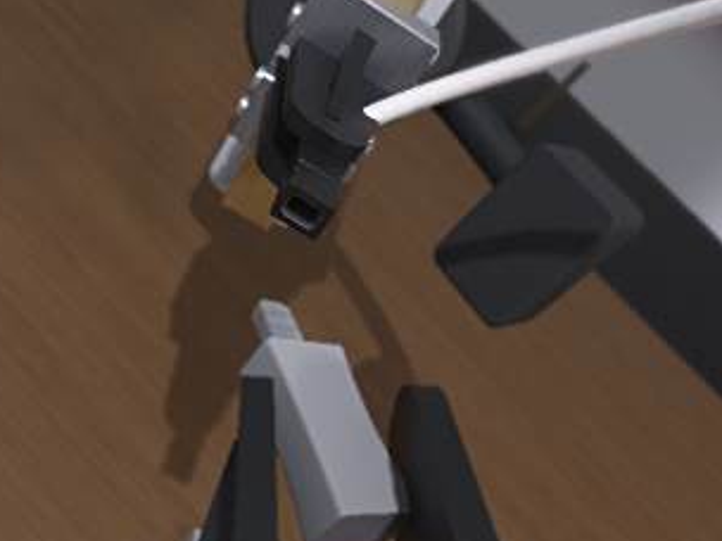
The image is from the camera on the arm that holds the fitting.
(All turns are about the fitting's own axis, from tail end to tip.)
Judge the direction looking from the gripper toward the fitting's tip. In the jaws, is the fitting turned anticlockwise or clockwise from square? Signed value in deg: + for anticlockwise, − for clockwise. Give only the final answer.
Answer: -28
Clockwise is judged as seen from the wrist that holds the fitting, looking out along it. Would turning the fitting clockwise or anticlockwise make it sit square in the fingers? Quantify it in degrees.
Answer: anticlockwise, 28 deg
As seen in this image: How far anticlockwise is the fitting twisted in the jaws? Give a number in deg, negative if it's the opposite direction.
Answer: -28
